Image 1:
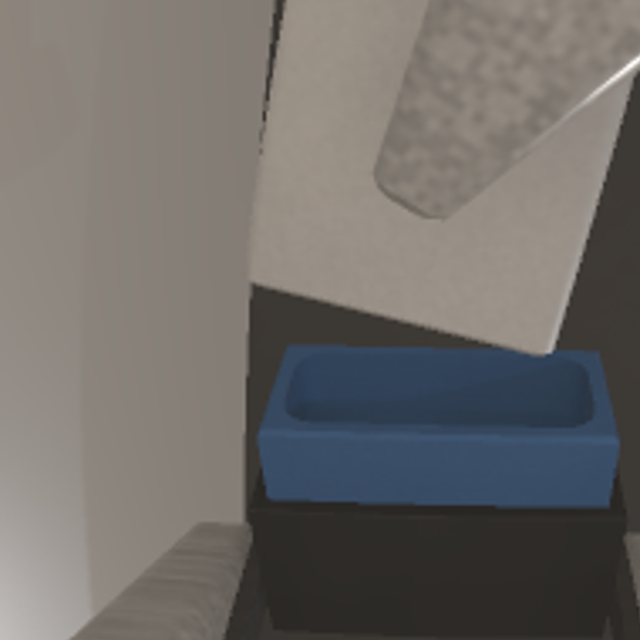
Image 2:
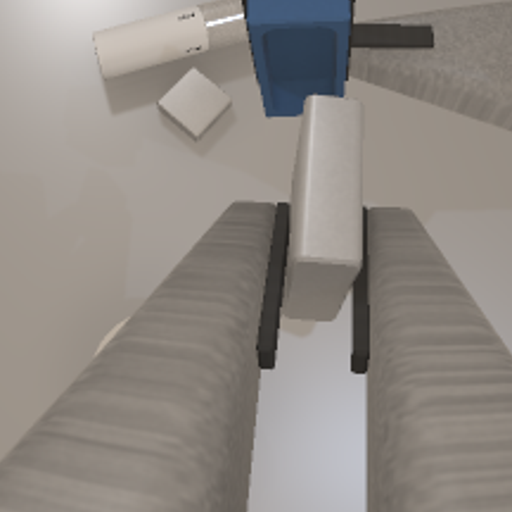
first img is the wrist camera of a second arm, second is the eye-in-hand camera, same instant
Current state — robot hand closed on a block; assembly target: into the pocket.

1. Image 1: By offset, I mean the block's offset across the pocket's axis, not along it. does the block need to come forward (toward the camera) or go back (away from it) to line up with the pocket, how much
back, 2.8 mm
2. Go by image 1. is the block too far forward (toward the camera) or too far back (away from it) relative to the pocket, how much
too far forward, 2.8 mm
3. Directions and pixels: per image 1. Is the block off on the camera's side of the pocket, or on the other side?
the camera's side
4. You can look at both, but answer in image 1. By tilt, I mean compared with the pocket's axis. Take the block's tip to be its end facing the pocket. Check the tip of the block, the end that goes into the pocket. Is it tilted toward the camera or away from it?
Toward the camera
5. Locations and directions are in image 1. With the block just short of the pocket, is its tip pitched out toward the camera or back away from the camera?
Out toward the camera
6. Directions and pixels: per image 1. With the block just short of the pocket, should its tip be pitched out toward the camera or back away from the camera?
Back away from the camera
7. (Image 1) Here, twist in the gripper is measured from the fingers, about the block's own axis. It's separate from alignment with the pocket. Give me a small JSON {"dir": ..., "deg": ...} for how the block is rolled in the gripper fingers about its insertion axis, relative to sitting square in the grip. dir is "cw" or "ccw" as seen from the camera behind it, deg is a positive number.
{"dir": "cw", "deg": 6.9}
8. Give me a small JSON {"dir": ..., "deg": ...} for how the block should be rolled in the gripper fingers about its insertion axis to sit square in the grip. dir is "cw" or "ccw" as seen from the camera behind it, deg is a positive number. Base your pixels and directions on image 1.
{"dir": "ccw", "deg": 6.9}
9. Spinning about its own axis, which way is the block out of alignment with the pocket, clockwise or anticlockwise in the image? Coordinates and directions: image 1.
It's out clockwise.
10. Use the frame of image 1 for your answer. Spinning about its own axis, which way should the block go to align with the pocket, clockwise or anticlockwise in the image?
It should go anticlockwise.
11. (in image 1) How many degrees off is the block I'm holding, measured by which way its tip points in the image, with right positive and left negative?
-11.8°
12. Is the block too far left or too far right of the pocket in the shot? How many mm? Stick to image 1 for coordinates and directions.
Left, 3.0 mm
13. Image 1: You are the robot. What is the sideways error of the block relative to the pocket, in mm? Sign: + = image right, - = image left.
-3.0 mm
